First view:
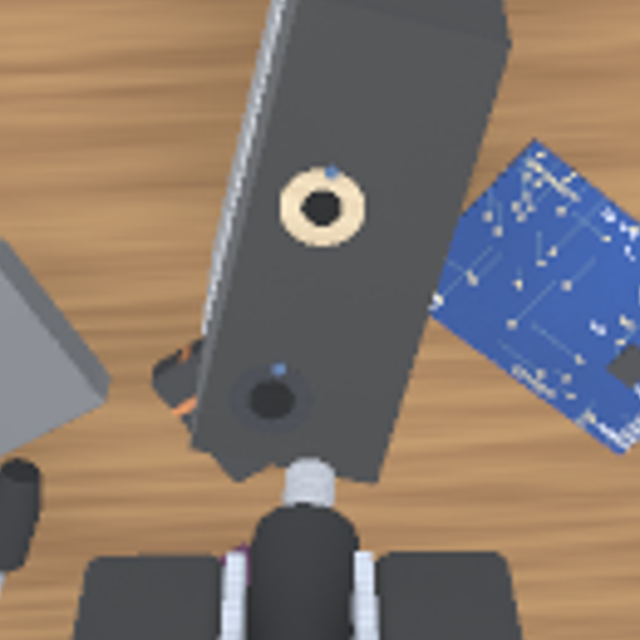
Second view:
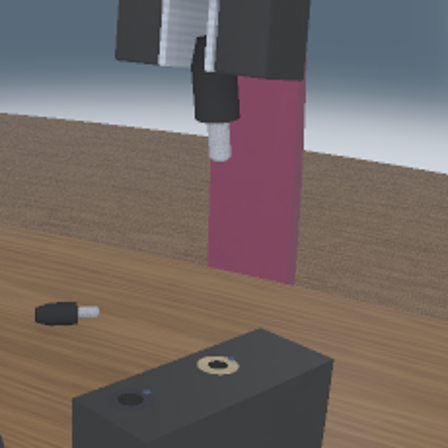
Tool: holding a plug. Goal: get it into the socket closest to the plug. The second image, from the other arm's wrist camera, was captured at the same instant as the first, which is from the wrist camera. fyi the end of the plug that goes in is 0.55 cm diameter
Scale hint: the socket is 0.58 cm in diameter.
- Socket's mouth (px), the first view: (322, 208)
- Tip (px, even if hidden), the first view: (310, 472)
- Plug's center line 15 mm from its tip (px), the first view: (303, 568)
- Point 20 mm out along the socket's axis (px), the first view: (319, 278)
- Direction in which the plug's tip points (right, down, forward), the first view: [-0.03, -0.62, 0.79]
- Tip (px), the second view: (220, 159)
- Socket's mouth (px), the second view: (217, 365)
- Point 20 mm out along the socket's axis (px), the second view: (222, 298)
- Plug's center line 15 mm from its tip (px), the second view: (216, 102)
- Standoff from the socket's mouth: 59 mm
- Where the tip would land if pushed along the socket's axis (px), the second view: (210, 368)
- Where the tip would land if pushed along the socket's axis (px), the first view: (319, 228)

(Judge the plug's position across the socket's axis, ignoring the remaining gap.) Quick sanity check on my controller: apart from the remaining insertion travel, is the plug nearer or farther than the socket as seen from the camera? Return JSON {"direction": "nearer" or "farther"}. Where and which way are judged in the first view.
{"direction": "farther"}

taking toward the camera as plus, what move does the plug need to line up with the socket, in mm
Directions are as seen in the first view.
+3 mm

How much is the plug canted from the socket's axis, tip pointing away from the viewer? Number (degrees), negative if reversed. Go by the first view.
-7

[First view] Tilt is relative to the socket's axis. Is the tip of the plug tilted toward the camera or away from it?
toward

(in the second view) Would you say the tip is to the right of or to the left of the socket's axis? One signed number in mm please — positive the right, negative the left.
-2

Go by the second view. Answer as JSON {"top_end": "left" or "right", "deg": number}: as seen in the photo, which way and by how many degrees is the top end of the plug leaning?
{"top_end": "left", "deg": 5}
